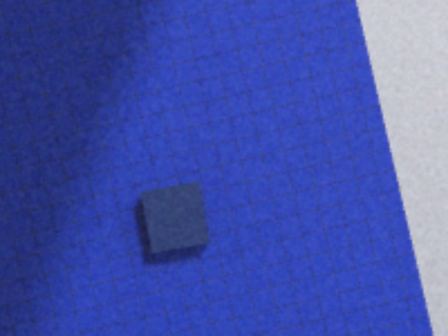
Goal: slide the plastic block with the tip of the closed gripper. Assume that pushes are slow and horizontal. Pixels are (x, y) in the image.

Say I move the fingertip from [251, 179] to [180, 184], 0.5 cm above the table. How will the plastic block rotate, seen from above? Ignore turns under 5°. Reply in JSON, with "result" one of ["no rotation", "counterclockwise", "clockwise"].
{"result": "counterclockwise"}
